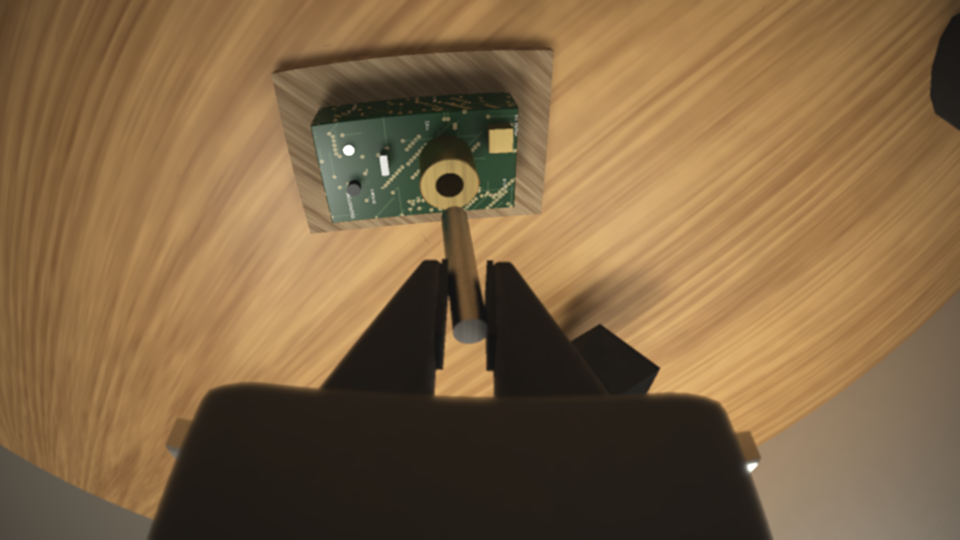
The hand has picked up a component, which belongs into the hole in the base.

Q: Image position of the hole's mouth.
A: (449, 185)
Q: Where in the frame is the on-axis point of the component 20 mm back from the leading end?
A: (461, 265)
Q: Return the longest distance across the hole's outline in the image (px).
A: 29
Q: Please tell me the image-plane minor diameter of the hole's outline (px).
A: 25
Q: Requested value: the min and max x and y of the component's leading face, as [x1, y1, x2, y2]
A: [441, 206, 467, 228]
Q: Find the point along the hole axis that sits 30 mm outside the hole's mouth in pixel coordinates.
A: (458, 248)
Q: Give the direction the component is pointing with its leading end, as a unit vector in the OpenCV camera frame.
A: [-0.13, -0.63, 0.77]
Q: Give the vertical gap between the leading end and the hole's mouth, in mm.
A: 18.6
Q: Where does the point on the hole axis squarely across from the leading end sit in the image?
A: (454, 221)
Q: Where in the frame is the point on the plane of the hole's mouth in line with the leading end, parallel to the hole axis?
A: (449, 181)
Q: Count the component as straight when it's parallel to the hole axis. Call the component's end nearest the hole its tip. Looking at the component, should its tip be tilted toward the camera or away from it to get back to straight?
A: toward
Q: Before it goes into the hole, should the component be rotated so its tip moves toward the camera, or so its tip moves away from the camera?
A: It should be rotated so its tip moves toward the camera.
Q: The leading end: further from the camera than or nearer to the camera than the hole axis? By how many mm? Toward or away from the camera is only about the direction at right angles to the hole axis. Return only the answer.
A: 1.3 mm nearer
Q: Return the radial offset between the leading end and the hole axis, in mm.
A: 1.3
